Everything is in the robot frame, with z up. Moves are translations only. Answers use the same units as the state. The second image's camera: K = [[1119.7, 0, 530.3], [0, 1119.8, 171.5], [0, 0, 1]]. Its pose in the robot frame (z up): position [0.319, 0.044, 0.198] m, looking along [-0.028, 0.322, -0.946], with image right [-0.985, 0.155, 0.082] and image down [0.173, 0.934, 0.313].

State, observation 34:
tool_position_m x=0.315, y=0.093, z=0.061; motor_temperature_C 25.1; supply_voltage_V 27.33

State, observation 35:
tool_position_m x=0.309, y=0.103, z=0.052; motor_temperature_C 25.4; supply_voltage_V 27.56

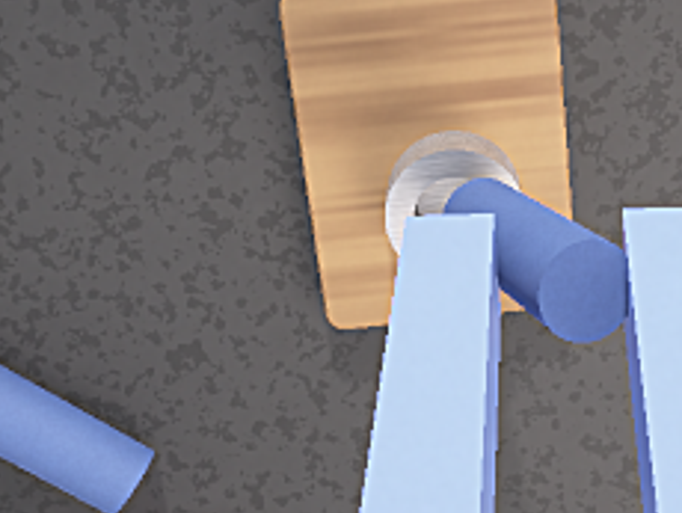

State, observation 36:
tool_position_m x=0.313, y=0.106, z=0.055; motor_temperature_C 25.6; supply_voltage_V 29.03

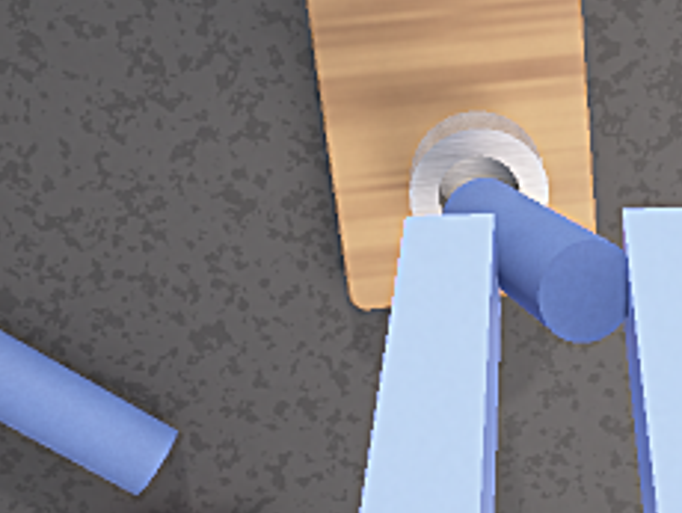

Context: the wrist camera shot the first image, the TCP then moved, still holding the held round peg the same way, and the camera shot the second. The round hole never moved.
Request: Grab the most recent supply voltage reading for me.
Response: 29.03 V

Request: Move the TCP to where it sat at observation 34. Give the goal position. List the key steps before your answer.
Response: Now at x=0.313, y=0.106, z=0.055
Move by x=0.002, y=-0.013, z=0.006
x: 0.313 + 0.002 = 0.315
y: 0.106 - 0.013 = 0.093
z: 0.055 + 0.006 = 0.061
Answer: x=0.315, y=0.093, z=0.061

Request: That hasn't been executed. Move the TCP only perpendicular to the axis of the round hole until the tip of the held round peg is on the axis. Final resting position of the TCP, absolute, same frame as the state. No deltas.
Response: x=0.313, y=0.106, z=0.055
